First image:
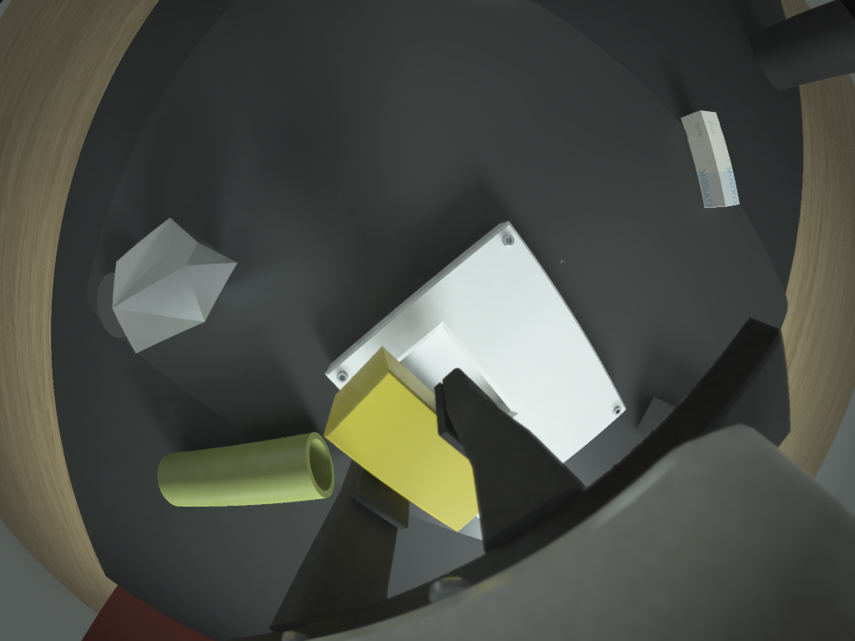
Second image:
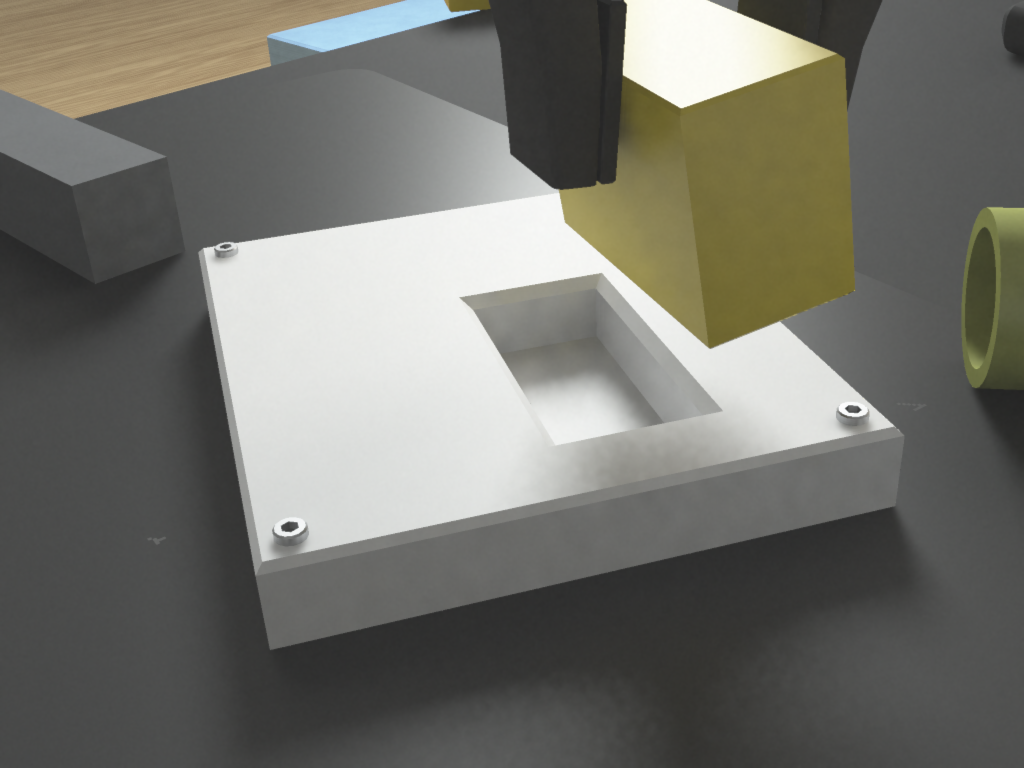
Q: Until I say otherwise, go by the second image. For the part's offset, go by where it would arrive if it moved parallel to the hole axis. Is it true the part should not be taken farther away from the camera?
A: No
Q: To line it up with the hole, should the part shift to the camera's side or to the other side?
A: the other side
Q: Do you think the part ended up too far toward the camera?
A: Yes
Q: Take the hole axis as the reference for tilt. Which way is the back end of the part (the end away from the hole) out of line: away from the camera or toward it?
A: Toward it
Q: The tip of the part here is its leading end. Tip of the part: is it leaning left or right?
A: Right.
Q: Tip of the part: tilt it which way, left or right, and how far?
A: 8.0° to the left
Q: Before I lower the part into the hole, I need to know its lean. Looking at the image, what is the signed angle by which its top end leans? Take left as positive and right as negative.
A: 8.0°
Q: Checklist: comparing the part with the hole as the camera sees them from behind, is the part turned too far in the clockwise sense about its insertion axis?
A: No
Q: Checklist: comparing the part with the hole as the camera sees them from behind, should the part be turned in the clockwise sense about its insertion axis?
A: Yes
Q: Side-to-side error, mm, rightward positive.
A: 18.8 mm
